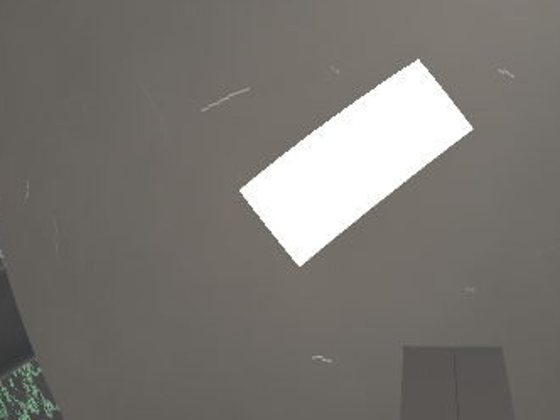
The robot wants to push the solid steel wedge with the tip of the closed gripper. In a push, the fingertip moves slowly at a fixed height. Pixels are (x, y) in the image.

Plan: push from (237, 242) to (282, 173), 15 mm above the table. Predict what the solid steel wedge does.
It slides, and turns clockwise by about 15° (seen from above).
